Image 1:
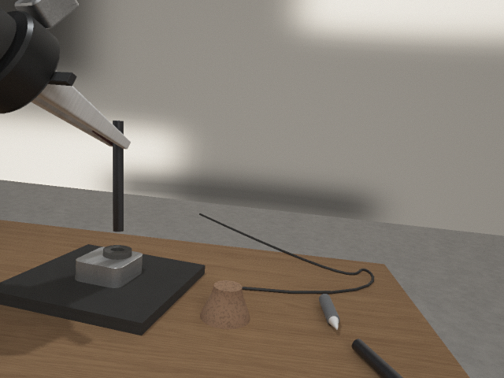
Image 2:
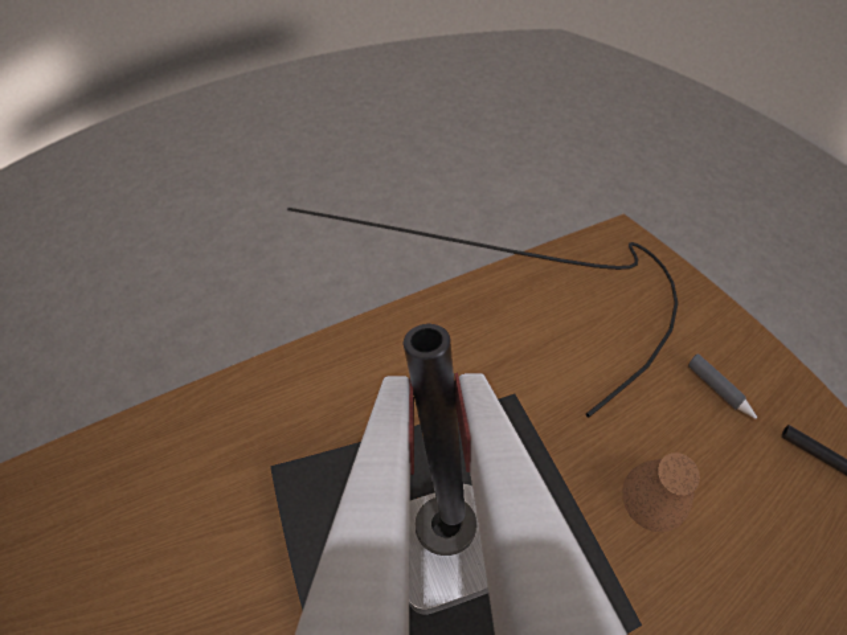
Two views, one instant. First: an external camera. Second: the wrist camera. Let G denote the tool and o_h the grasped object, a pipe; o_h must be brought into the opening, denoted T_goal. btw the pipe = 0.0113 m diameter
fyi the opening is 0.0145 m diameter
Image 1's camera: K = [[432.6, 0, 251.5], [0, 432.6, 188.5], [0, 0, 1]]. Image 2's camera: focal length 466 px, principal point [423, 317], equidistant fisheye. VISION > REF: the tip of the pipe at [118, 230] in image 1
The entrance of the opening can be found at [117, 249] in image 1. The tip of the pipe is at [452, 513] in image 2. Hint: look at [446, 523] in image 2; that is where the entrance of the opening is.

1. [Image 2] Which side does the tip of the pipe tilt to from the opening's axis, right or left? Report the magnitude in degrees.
5.1° right

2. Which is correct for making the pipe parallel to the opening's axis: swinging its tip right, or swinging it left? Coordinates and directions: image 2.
left

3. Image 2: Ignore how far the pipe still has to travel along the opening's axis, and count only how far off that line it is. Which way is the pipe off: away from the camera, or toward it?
toward

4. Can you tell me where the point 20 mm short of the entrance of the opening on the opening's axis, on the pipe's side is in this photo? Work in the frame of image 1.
[118, 231]

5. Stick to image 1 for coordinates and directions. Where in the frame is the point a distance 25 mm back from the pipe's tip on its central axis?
[118, 207]

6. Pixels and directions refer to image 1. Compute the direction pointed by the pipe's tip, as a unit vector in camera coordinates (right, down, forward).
[-0.03, 0.99, 0.10]

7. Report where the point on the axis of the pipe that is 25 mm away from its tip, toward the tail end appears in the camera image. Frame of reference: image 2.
[449, 492]

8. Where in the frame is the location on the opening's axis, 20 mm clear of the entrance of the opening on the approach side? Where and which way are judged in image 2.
[447, 509]

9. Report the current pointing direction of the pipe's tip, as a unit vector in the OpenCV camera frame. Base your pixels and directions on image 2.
[0.10, 0.70, 0.71]

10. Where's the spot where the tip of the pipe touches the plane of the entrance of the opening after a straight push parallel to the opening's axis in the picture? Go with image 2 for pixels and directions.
[450, 527]

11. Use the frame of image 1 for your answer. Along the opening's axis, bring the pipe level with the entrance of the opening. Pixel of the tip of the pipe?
[117, 249]

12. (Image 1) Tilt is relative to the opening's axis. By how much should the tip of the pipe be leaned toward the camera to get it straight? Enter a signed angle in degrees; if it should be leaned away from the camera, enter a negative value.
-4.2°
